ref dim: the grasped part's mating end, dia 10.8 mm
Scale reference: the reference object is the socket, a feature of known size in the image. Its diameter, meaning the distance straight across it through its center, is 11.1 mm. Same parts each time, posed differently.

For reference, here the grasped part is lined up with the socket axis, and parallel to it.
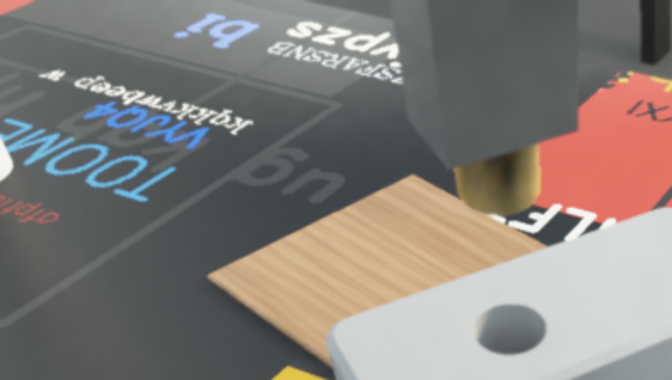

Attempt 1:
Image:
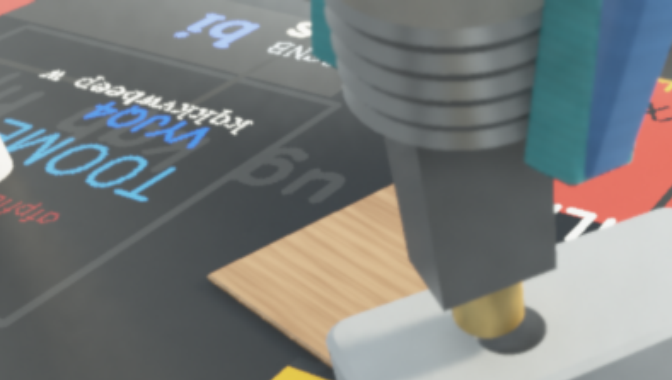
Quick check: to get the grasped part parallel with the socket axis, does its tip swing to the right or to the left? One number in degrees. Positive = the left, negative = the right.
1
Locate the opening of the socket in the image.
x=510, y=328
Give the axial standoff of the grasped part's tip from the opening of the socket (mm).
2.4

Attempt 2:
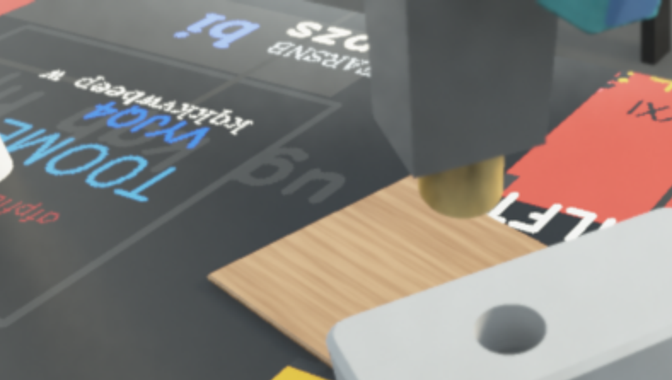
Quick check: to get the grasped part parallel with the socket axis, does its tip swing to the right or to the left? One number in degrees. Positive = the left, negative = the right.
-5
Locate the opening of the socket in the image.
x=510, y=328
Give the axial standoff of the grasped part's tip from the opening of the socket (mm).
25.5

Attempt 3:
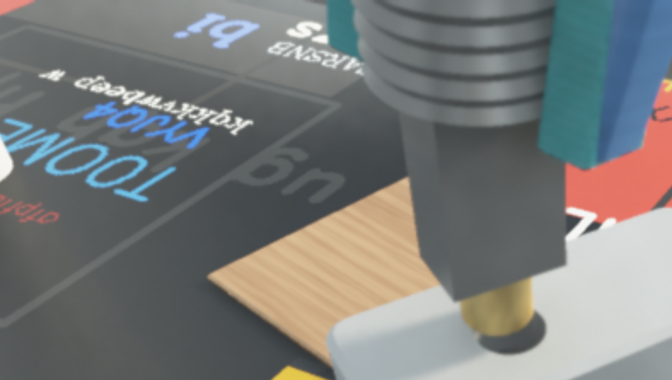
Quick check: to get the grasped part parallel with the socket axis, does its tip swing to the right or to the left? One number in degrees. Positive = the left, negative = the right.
-1
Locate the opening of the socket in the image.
x=510, y=328
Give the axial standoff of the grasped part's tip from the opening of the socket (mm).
2.2

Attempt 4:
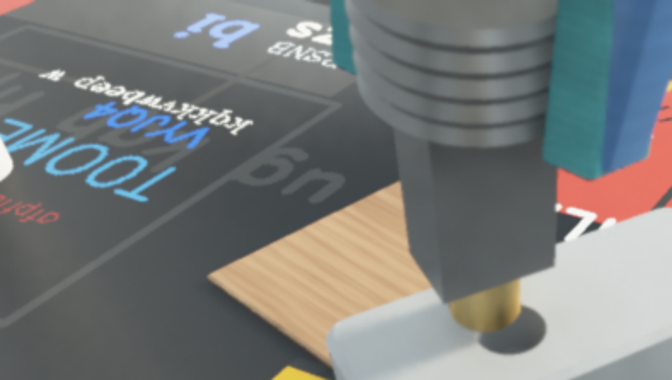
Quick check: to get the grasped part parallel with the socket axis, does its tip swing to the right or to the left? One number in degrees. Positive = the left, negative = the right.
-2
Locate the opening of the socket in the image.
x=510, y=328
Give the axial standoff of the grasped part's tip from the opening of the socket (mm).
1.2

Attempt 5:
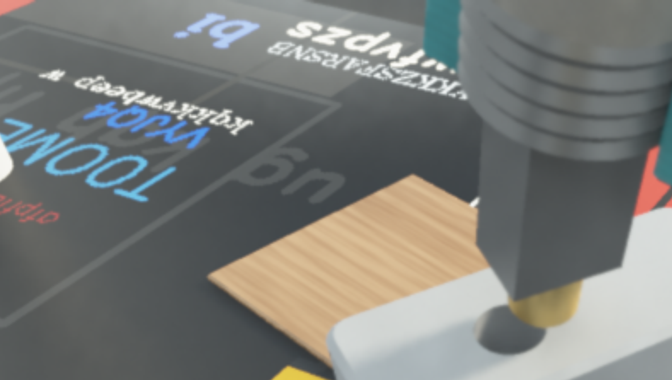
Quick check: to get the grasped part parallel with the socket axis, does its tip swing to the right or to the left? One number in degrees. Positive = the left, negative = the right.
-7
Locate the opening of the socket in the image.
x=510, y=328
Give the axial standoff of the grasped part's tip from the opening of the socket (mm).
4.0

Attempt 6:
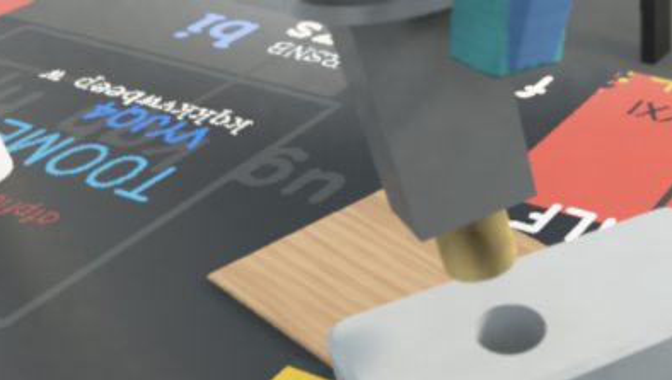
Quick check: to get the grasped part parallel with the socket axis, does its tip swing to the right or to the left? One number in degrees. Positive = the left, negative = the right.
9
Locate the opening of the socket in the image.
x=510, y=328
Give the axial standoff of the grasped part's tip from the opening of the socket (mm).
10.2

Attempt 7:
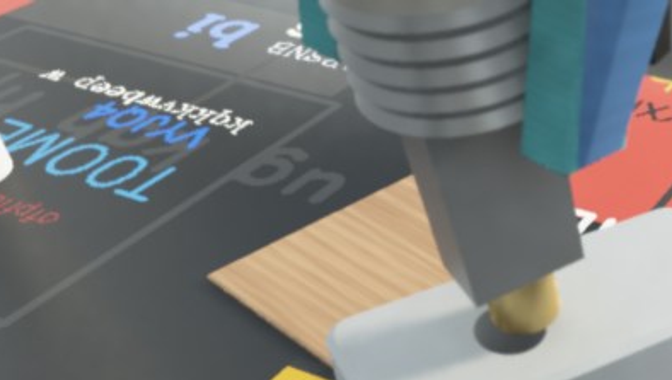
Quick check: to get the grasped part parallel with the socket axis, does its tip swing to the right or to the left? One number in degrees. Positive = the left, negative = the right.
8
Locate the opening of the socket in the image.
x=510, y=328
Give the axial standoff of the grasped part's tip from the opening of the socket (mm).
0.9
